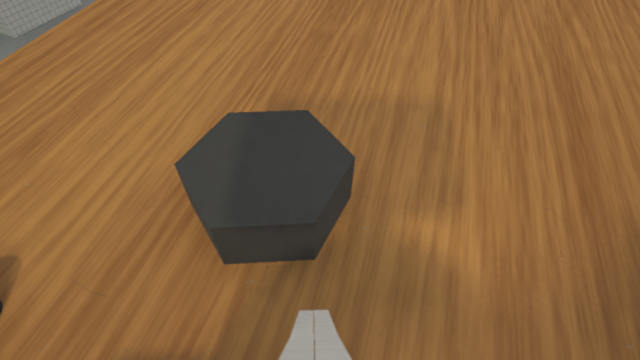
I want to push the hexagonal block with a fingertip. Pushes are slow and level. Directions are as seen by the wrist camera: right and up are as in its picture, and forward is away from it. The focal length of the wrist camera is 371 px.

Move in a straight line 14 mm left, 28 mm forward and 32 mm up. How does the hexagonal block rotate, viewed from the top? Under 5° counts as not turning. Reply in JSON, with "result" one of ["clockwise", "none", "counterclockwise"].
{"result": "none"}

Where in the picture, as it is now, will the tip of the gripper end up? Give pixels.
(275, 204)

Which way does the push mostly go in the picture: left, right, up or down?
up

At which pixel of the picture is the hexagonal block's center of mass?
(268, 181)

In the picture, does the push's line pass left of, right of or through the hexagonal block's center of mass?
Through it

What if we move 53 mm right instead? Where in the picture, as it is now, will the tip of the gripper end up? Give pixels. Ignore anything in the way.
(510, 329)

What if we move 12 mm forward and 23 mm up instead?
(315, 237)
